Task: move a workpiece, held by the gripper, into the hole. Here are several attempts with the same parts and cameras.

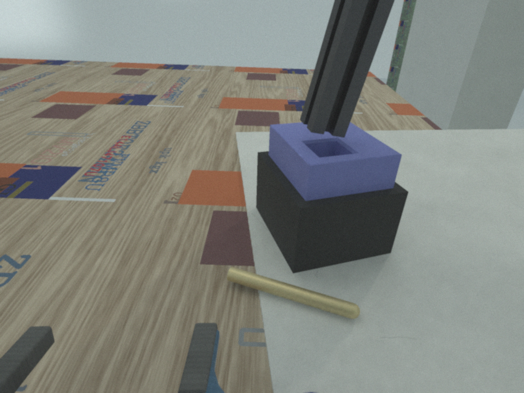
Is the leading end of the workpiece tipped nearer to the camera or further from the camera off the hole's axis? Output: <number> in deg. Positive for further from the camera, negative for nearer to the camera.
-4
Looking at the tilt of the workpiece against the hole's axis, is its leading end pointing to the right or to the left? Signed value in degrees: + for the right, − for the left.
-11
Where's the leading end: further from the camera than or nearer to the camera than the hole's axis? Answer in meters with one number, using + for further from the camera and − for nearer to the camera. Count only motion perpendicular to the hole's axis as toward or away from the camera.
0.0038
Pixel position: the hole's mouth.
(329, 146)
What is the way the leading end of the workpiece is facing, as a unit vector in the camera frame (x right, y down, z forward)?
[-0.23, 0.85, 0.47]

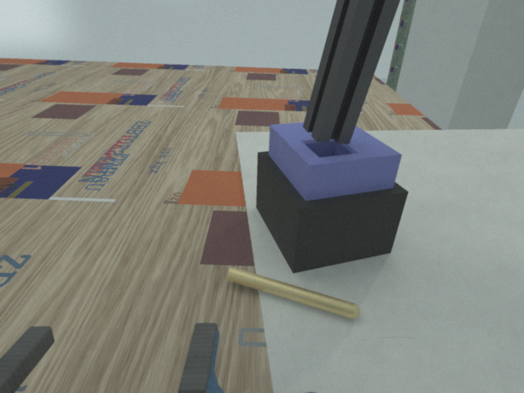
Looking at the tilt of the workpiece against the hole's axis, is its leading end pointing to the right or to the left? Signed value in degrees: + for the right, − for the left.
-9
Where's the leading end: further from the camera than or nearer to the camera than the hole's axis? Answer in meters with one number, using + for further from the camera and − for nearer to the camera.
0.0011
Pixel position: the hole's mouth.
(329, 146)
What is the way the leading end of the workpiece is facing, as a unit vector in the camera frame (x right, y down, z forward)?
[-0.19, 0.83, 0.52]

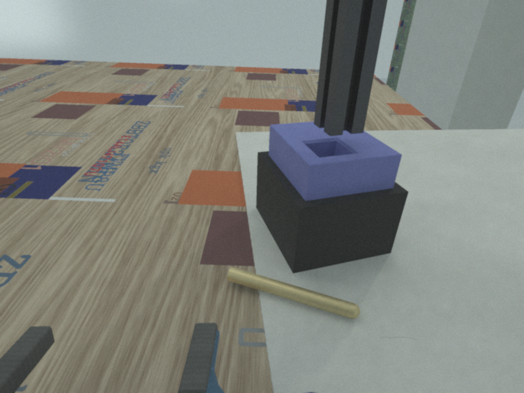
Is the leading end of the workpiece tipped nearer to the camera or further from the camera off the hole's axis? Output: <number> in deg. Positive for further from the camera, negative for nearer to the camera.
0
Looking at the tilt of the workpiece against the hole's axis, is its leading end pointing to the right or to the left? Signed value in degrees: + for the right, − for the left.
0
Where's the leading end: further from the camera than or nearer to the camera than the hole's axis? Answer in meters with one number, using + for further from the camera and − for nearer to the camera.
0.0038
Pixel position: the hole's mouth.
(329, 146)
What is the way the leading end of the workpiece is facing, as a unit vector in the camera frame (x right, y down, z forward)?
[-0.02, 0.86, 0.51]

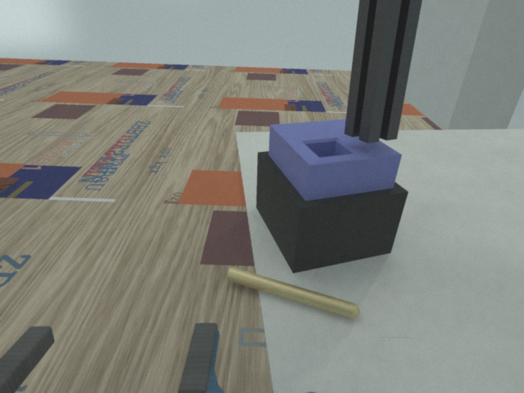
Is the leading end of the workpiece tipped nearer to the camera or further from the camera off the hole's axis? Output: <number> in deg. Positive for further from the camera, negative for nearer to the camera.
-5
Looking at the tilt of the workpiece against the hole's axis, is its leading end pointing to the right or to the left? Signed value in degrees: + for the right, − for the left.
3
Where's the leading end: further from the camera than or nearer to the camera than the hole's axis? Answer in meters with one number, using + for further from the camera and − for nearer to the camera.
0.0063
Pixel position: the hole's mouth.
(329, 146)
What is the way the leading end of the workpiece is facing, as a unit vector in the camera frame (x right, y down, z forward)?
[-0.01, 0.90, 0.43]

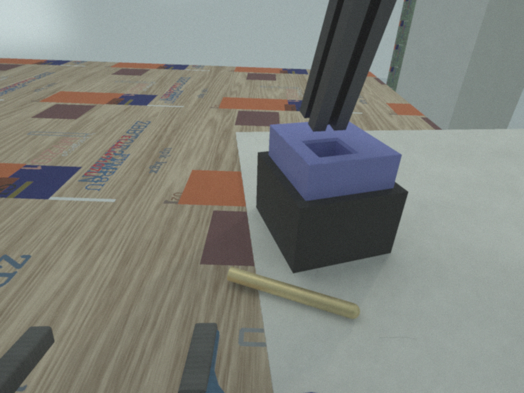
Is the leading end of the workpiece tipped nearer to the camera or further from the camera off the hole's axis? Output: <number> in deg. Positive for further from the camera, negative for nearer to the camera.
12
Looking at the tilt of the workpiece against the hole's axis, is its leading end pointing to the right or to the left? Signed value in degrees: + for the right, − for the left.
-10
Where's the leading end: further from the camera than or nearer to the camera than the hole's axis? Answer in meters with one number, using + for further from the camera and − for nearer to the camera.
0.0054
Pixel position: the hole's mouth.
(329, 146)
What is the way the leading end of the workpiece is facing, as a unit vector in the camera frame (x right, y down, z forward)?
[-0.16, 0.70, 0.70]

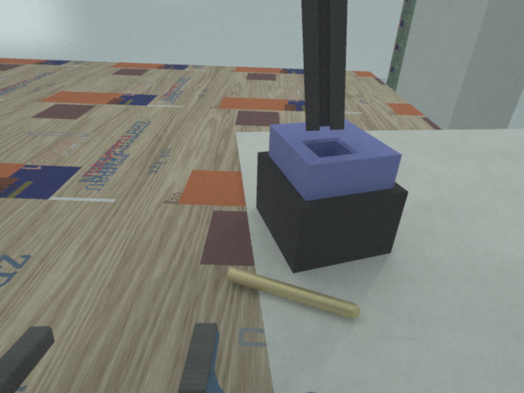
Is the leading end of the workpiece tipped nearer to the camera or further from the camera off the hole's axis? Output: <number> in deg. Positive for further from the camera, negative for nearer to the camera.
2
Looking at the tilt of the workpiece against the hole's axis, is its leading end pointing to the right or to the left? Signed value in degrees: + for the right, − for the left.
7
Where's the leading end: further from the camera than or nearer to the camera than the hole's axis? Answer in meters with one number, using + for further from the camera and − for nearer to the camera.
0.0029
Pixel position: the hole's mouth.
(329, 146)
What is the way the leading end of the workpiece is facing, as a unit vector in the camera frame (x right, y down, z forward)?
[0.10, 0.85, 0.52]

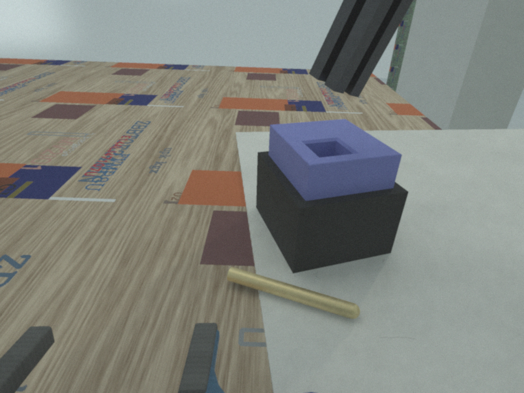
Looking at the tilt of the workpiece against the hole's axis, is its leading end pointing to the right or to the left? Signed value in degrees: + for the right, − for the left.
-20
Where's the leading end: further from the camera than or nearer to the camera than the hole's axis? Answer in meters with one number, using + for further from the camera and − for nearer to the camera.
0.0000
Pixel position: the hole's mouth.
(329, 146)
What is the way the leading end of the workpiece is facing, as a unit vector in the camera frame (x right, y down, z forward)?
[-0.38, 0.78, 0.50]
